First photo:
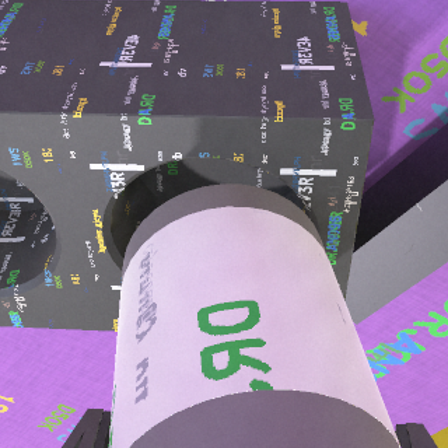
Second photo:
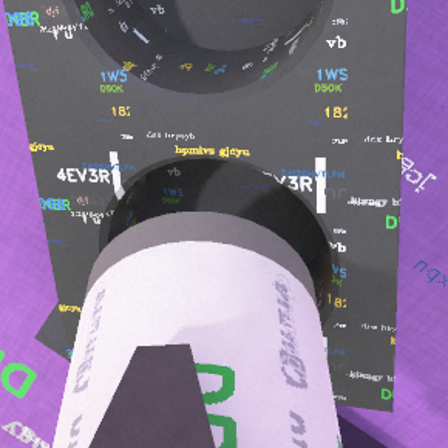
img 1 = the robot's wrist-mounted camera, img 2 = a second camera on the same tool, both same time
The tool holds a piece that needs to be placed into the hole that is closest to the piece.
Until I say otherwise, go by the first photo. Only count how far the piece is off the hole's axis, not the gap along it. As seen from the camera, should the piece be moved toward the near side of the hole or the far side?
near
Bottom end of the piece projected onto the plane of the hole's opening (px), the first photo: x=225, y=245
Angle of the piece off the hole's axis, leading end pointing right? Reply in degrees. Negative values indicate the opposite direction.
-7
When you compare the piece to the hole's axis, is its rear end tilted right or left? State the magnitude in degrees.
7° right
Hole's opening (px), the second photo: x=213, y=265
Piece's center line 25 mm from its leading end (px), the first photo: x=233, y=330
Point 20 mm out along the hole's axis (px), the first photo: x=205, y=296
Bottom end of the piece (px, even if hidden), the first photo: x=223, y=266
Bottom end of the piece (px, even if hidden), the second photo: x=199, y=296
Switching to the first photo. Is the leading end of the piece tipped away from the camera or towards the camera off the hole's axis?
Away
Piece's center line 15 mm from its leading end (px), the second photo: x=198, y=340
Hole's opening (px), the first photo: x=210, y=239
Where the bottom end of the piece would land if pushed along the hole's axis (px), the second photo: x=206, y=278
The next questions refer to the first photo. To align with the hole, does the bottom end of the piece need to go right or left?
Left
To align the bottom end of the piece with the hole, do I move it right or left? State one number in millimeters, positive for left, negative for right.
4.4
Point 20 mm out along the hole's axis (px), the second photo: x=195, y=312
